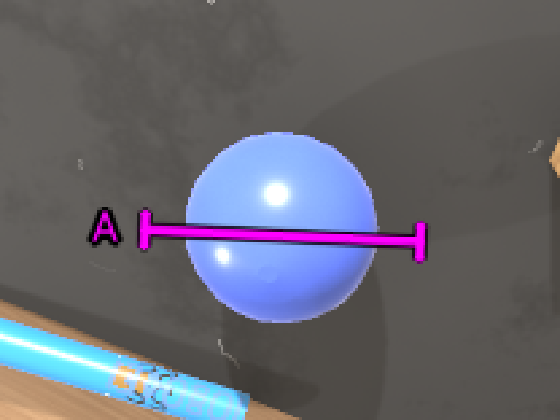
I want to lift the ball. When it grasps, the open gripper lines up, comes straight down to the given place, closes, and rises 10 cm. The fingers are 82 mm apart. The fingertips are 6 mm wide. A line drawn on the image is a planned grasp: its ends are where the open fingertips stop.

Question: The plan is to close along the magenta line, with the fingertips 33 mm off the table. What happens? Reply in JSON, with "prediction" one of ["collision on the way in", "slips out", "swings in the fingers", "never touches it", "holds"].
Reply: {"prediction": "holds"}
